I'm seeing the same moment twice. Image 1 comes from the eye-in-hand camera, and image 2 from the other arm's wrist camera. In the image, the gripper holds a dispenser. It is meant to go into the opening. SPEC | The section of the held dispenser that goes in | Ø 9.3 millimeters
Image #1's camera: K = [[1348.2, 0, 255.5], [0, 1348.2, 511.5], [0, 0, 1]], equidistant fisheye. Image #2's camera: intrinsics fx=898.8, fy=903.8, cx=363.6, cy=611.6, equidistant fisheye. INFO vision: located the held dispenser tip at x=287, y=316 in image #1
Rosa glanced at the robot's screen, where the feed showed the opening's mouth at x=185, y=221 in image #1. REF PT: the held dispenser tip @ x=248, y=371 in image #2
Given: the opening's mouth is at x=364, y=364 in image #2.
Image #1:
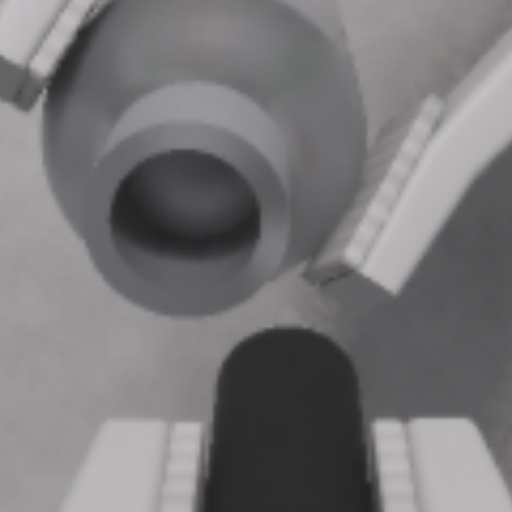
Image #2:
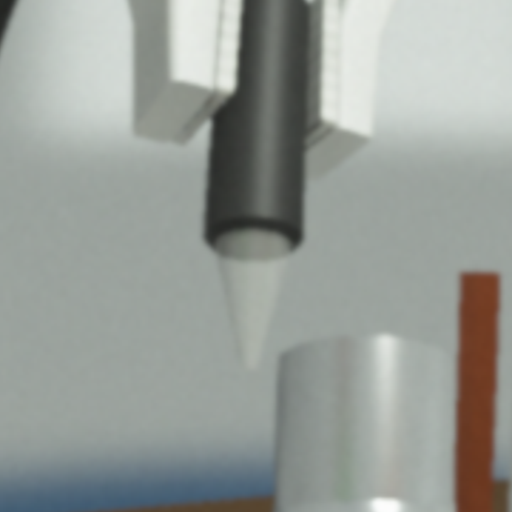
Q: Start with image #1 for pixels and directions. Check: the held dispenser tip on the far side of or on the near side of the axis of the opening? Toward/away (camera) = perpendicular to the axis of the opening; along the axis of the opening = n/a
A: far side

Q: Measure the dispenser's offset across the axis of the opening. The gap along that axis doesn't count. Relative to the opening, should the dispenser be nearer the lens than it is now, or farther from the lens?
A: Nearer

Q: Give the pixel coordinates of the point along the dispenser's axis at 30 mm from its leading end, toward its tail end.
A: x=288, y=462

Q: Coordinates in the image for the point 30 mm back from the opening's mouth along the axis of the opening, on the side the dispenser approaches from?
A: x=158, y=346

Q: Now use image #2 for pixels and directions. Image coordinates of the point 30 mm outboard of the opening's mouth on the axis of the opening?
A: x=364, y=137

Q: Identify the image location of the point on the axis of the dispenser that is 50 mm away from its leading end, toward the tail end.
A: x=263, y=30

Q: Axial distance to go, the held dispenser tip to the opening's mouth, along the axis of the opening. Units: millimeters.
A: 0.1 mm

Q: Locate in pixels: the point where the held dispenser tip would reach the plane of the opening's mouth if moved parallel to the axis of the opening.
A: x=248, y=372

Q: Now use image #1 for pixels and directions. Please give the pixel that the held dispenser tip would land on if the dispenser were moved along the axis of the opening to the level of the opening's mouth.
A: x=287, y=316
